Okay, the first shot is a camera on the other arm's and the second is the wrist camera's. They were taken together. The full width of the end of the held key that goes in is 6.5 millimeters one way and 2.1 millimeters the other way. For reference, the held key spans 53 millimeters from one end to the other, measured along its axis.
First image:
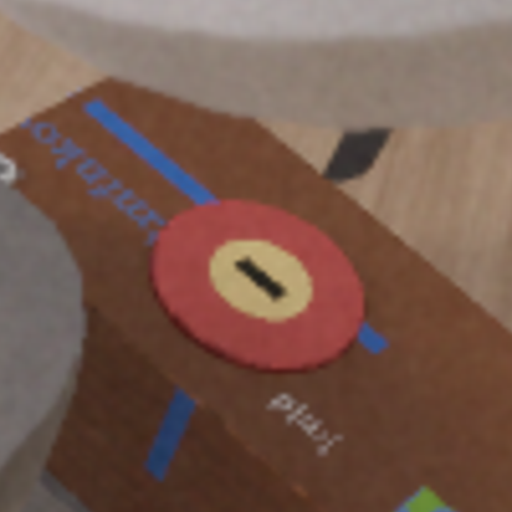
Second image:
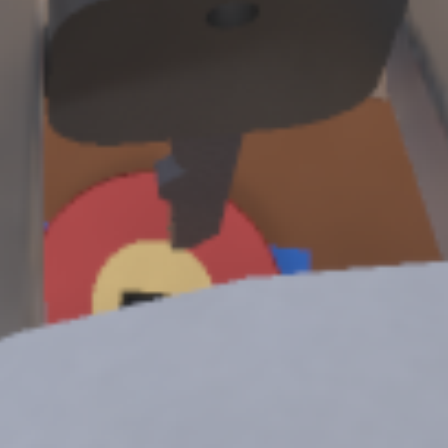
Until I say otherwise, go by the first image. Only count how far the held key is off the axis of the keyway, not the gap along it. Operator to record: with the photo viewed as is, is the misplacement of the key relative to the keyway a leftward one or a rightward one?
Rightward
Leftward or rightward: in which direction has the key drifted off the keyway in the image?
Rightward
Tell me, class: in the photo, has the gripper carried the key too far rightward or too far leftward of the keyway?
It has carried it too far rightward.
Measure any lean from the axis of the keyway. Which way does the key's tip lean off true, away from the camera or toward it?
Toward
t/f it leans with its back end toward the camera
false
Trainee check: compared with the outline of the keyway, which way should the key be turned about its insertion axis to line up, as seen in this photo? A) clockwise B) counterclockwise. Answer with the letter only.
A
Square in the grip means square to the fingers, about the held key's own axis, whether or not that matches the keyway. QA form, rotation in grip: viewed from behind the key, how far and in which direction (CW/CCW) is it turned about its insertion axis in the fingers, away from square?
6° CCW
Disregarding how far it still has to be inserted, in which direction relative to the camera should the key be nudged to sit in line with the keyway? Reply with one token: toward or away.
toward
